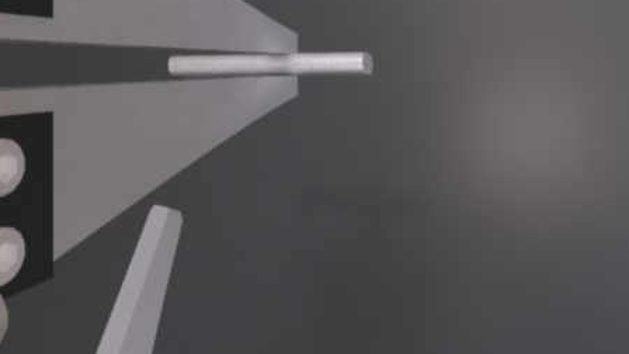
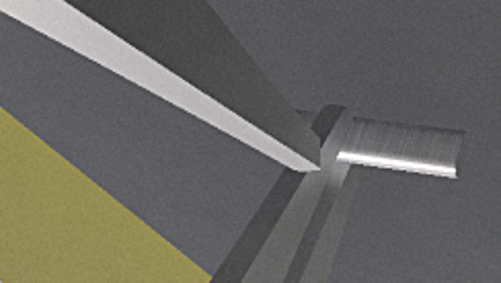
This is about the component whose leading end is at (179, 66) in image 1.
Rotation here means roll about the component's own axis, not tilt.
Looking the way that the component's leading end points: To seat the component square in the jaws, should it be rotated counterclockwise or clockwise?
Counterclockwise
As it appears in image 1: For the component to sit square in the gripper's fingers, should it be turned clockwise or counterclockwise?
Counterclockwise
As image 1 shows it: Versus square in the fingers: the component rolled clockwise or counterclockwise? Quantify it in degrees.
Clockwise, 6 degrees
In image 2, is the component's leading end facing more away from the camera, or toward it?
Toward
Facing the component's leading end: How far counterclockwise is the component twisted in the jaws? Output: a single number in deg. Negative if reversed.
6
